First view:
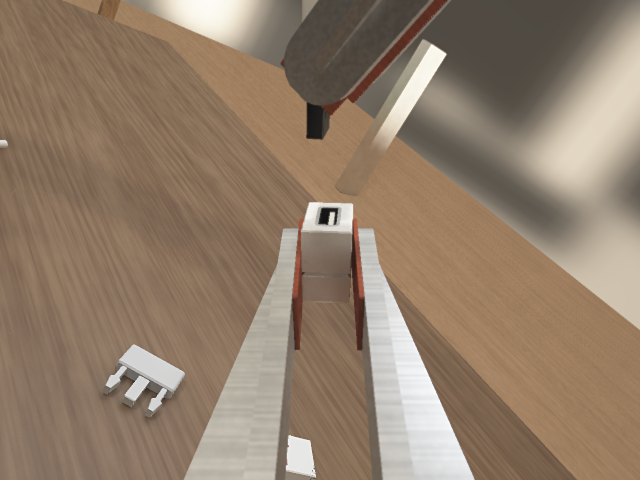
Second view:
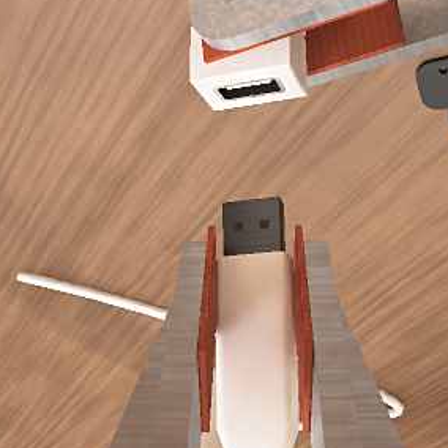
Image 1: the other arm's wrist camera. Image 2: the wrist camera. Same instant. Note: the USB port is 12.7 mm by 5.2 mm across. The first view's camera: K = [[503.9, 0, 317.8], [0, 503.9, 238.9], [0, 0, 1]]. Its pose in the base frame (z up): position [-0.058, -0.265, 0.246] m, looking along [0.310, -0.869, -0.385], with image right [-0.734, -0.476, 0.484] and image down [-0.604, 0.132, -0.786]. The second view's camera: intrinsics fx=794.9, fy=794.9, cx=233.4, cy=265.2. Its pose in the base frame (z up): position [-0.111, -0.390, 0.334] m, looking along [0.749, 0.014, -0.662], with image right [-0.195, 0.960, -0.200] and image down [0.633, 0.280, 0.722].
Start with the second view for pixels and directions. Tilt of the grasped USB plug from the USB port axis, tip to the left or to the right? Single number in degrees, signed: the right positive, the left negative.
-1

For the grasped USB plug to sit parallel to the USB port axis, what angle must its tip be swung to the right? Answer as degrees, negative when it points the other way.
1

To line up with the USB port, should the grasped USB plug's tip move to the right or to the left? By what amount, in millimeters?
left, 0.7 mm

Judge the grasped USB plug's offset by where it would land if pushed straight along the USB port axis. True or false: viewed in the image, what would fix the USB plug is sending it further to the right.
False

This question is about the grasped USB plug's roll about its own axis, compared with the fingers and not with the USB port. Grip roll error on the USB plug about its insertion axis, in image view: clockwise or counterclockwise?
counterclockwise

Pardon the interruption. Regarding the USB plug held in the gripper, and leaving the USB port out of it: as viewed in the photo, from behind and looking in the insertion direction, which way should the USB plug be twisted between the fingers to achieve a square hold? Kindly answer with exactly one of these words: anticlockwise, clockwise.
clockwise

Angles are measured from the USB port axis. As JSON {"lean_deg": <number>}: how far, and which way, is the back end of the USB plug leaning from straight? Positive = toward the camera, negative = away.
{"lean_deg": 2}

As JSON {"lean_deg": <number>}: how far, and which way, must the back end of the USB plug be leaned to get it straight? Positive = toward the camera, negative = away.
{"lean_deg": -2}

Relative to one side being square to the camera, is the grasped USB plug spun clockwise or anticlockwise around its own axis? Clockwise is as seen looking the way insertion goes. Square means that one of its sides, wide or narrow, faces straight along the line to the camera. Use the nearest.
anticlockwise

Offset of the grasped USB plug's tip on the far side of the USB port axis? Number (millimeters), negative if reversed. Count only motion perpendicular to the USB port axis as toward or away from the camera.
2.9

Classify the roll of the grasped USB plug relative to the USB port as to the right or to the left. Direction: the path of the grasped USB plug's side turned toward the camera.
right

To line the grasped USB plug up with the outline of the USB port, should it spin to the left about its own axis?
yes
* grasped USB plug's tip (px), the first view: x=318, y=133
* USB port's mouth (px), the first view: x=328, y=216
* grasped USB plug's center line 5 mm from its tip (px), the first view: x=318, y=115
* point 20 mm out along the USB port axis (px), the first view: x=329, y=148
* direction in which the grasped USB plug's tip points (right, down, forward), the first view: [-0.02, 0.89, 0.46]
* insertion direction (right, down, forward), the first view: [0.00, 0.90, 0.44]
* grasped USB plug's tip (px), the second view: x=253, y=203
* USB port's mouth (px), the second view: x=249, y=89
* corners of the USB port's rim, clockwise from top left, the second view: x=216, y=88, x=274, y=79, x=282, y=90, x=225, y=99
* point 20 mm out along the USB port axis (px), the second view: x=249, y=178
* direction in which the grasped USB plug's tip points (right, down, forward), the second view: [-0.01, -0.96, 0.30]
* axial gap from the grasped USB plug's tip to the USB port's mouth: 24.2 mm
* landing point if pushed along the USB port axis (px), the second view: x=252, y=96
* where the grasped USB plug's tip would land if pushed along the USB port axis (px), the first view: x=318, y=215
